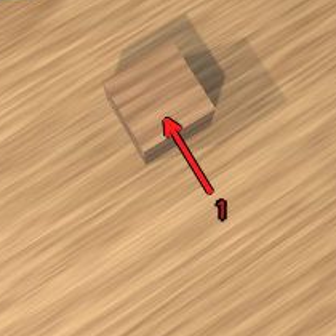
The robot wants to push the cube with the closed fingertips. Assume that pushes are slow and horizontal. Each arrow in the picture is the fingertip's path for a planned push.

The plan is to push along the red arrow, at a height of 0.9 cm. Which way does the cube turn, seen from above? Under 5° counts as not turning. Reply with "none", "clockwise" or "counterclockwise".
none
